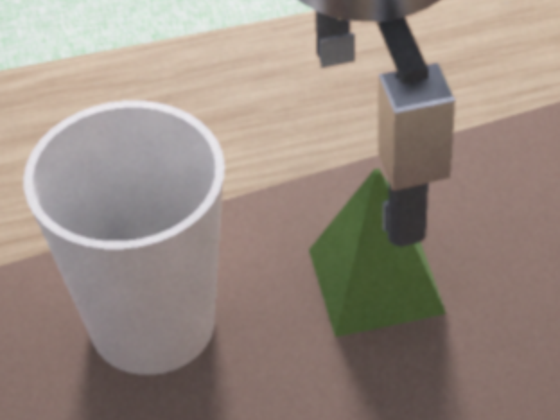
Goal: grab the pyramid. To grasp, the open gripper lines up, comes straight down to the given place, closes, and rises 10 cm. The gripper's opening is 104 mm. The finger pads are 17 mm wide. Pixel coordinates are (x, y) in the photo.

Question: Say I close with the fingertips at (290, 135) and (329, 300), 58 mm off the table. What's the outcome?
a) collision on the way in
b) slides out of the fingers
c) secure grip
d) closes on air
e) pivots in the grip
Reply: d
